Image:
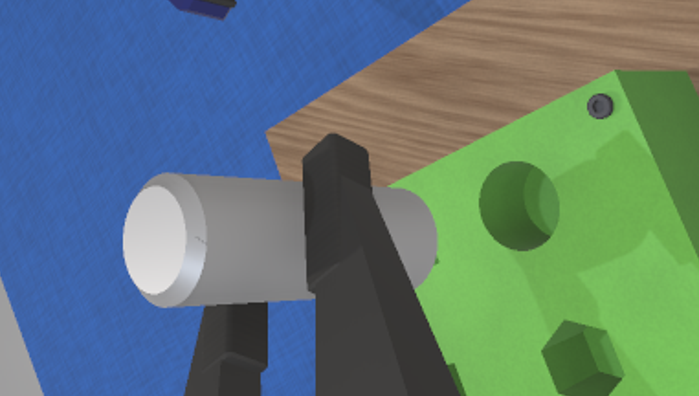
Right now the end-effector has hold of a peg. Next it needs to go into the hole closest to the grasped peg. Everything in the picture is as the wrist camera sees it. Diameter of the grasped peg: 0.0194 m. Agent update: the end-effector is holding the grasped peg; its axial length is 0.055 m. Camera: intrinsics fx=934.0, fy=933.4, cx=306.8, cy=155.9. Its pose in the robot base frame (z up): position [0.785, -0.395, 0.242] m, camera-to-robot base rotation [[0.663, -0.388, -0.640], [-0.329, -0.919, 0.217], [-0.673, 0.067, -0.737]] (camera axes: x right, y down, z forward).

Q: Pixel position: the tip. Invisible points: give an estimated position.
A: (402, 240)
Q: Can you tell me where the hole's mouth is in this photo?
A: (518, 206)
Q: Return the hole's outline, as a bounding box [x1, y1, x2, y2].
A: [479, 160, 559, 251]
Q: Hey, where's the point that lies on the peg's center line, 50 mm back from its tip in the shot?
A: (183, 239)
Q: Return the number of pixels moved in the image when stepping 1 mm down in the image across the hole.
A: 4.6
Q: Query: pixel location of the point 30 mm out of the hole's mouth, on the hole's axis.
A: (440, 222)
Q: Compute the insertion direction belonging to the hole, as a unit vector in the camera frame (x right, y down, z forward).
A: [0.67, -0.07, 0.74]
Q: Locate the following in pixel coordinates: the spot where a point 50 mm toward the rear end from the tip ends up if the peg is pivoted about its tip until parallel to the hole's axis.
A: (195, 286)
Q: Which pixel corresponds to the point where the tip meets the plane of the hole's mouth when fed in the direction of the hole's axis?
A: (523, 213)
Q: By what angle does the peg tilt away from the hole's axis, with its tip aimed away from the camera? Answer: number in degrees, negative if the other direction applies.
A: -1
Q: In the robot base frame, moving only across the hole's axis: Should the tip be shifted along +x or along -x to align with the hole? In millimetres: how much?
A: -x, 0.4 mm
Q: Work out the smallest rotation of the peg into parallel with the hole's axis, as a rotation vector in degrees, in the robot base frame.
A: [8, 0, 0]
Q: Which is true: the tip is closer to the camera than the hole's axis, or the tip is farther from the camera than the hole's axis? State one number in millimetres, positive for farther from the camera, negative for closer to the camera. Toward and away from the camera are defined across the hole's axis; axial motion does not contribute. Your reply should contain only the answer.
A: -0.8
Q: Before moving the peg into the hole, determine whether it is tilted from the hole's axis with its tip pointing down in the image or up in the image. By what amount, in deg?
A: down, 8°
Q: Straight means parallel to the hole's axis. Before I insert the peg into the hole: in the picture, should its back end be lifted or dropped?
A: Dropped
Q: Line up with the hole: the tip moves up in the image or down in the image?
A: up
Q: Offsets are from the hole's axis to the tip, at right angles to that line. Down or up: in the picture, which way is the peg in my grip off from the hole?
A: down
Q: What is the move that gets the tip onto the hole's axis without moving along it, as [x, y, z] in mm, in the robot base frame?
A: [-0.4, 2.0, 0.0]
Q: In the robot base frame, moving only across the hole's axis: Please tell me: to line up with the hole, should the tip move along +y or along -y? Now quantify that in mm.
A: +y, 2.0 mm
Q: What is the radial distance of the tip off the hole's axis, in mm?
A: 2.0 mm
